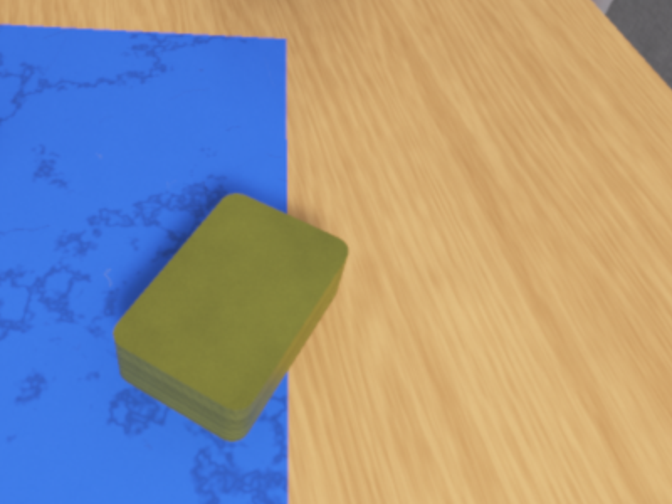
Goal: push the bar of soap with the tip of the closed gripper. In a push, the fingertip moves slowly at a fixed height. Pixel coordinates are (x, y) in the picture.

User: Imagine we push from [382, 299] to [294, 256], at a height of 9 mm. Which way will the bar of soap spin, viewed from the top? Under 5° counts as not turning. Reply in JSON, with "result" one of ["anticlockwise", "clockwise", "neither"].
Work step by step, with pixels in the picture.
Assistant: In the picture, it goes mostly left.
The center of mass is at [234, 308]. Projected to the push's height, it's at [234, 313].
The push's line passes above the center of mass.
Pushing left, above the center of mass, turns it counterclockwise.
Answer: {"result": "anticlockwise"}
